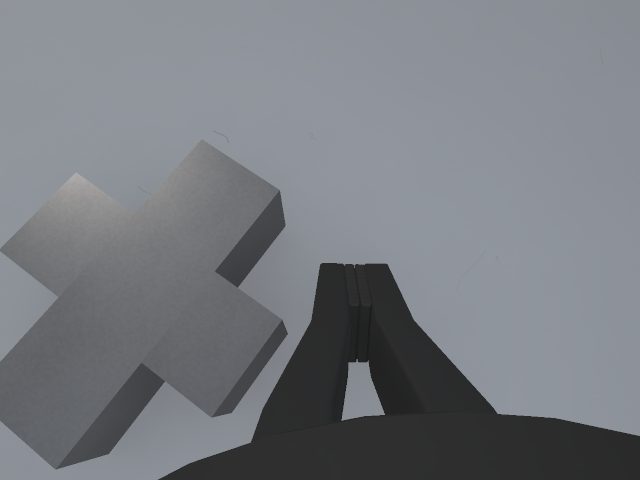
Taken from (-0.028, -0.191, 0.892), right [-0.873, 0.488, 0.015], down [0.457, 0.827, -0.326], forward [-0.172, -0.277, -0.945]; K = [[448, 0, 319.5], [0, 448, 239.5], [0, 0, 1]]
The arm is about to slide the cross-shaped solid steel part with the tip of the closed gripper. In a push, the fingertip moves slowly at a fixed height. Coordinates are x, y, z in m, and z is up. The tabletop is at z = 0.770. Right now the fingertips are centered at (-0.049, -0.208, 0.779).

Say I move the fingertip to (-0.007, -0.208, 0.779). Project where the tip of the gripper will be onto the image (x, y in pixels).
(204, 372)

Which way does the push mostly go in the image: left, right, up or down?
left

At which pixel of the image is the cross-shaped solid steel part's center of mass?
(155, 295)

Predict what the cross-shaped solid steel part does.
It slides, and turns clockwise by about 35° (seen from above).
